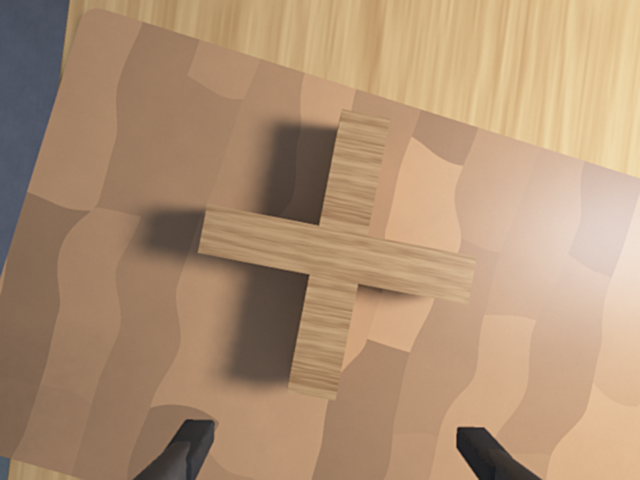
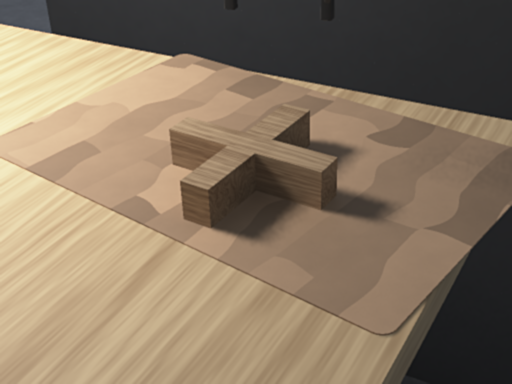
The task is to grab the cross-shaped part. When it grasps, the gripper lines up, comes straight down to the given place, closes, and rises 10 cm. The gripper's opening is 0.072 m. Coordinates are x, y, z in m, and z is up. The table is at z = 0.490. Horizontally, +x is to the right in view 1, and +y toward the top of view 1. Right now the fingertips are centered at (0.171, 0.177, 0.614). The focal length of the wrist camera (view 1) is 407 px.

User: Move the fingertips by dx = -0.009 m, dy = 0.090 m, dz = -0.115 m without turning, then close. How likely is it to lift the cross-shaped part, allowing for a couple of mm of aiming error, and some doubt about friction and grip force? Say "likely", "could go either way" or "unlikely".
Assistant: could go either way
